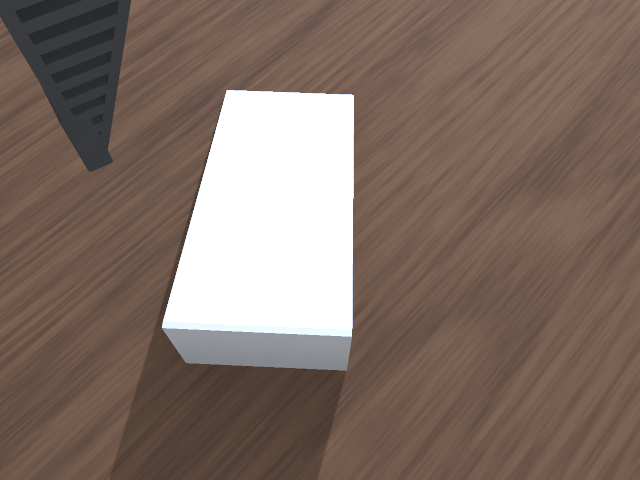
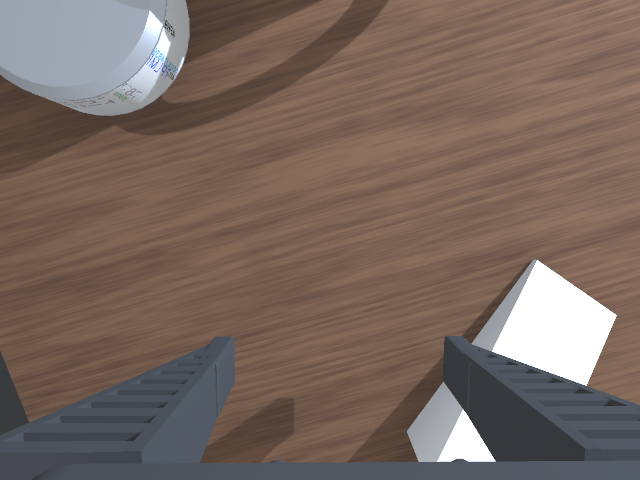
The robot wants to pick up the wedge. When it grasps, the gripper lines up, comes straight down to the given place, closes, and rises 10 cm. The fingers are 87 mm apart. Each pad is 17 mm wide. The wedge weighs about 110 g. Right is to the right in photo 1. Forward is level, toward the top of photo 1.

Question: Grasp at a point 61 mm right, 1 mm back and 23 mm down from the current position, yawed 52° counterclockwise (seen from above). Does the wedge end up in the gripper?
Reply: No.
